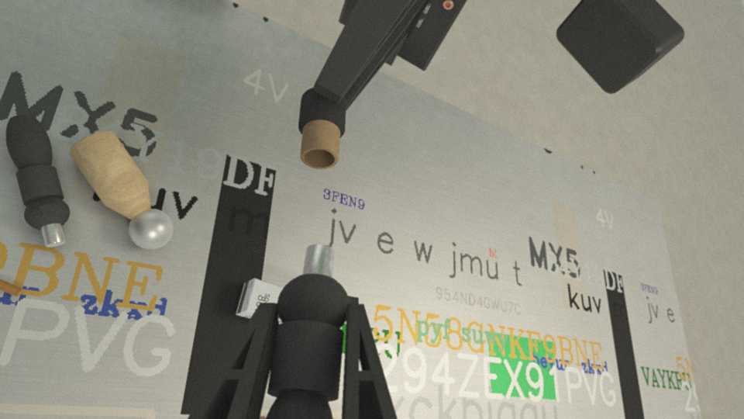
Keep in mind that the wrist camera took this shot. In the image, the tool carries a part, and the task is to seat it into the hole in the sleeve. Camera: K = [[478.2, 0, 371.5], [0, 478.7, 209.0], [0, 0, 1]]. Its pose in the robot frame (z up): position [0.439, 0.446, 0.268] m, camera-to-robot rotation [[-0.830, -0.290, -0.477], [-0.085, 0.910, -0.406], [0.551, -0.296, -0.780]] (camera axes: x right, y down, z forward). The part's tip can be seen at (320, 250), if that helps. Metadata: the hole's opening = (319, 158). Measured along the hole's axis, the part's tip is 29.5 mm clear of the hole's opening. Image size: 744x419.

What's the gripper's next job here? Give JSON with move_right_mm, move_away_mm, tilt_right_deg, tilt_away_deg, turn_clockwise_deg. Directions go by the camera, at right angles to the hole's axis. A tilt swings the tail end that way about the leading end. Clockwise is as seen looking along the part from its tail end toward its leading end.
{"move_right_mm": -2.0, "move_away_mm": -0.8, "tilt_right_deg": 3, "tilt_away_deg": 0, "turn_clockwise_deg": 0}

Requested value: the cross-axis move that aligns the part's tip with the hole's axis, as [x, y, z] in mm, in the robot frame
[2.1, 0.0, -0.2]

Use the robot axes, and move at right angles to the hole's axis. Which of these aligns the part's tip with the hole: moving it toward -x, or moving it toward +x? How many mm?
2.1 mm +x

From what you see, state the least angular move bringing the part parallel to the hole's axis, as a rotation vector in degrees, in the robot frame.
[1, 0, 2]
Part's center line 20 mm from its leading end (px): (311, 324)
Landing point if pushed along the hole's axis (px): (326, 160)
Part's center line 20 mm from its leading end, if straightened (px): (315, 324)
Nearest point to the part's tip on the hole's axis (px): (313, 248)
